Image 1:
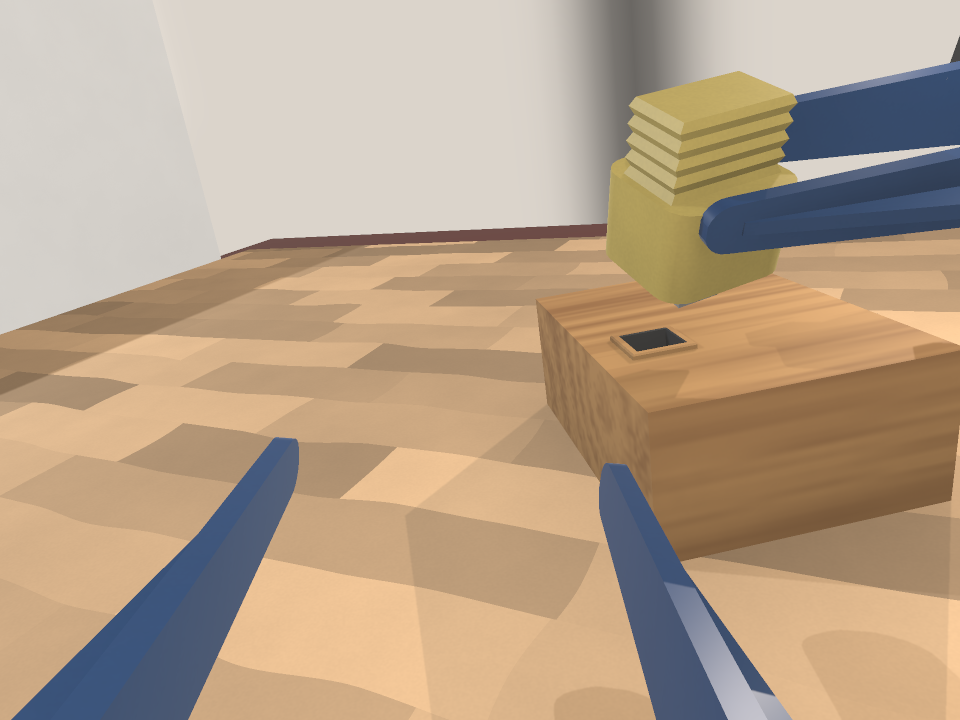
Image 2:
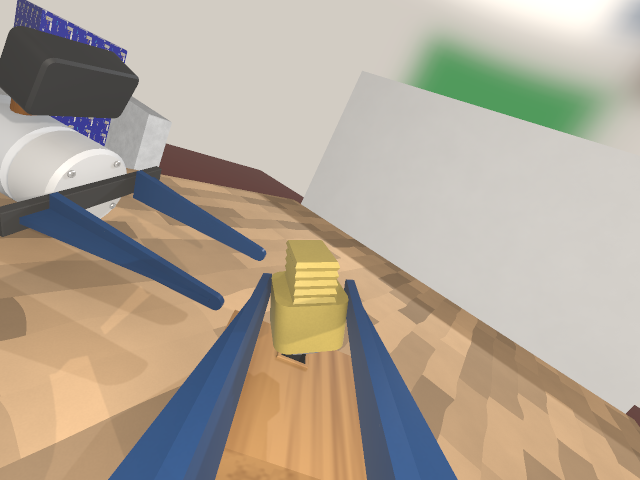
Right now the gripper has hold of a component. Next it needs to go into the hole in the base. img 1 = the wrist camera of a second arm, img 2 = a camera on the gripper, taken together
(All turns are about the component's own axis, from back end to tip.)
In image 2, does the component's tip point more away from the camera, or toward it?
Away
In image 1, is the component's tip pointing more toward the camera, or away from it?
Away
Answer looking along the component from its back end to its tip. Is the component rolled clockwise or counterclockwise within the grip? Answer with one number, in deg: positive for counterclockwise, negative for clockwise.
+13
